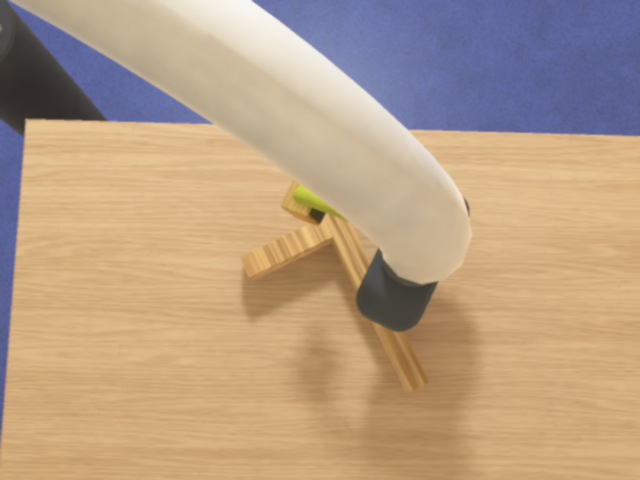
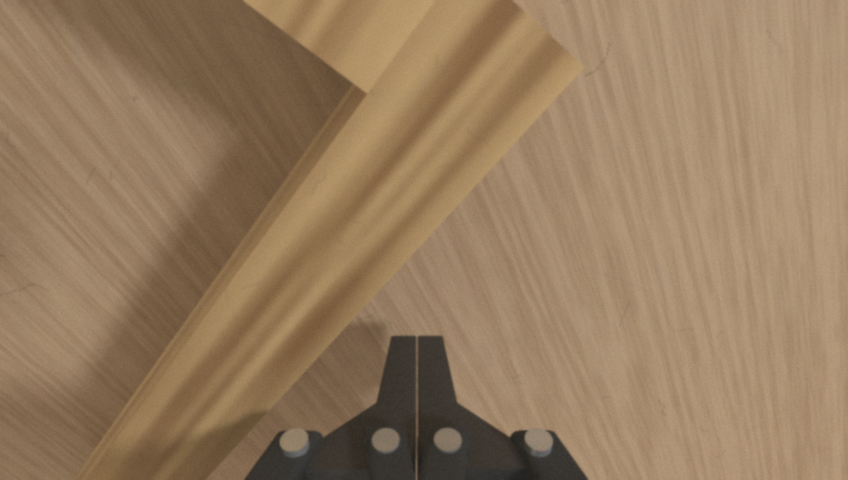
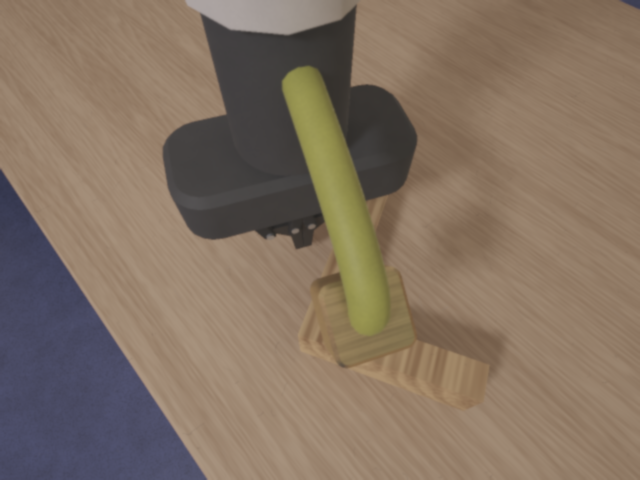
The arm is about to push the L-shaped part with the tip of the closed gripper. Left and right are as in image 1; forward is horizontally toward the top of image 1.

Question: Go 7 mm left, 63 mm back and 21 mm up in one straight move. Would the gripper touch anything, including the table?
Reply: Yes
